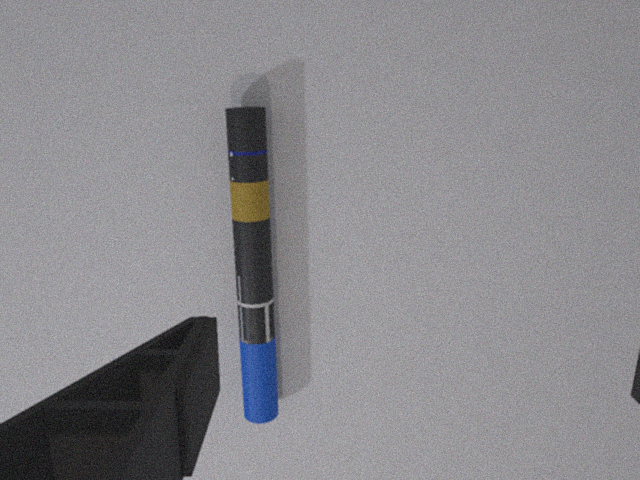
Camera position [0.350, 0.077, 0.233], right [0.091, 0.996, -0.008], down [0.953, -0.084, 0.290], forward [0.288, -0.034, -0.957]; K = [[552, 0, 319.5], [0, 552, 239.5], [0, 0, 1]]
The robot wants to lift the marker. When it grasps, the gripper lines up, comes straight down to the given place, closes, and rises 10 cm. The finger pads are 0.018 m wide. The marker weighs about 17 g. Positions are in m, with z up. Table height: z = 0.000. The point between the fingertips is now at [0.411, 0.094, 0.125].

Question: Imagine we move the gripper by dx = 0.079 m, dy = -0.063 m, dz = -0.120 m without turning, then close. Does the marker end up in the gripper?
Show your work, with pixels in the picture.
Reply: Open fingertips: [156, 391] and [350, 393]
Their height above the table: 0.005 m
Way in: clear.
The fingers overlap it by 0.011 m from their tips.
Width at the pads: 0.015 m
Once gripped, the pads press on it head-on.
Weight: about 17 g
Center of mass: [254, 274], 0.061 m horizontally from the middle of where it's gripped
The pads can hold that.
Answer: Yes.
